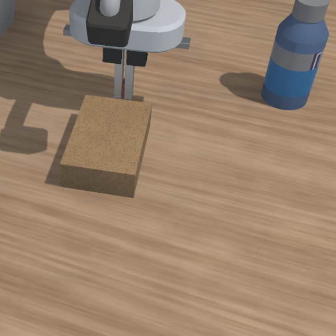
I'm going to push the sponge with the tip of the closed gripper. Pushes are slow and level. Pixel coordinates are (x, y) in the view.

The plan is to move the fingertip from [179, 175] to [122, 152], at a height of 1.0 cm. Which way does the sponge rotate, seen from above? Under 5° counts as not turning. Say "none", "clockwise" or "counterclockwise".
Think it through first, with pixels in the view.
In the view, it goes mostly left.
The center of mass is at [108, 143].
The push's line passes through the center of mass.
Pushing left, through the center of mass, slides it with almost no turn.
Answer: none
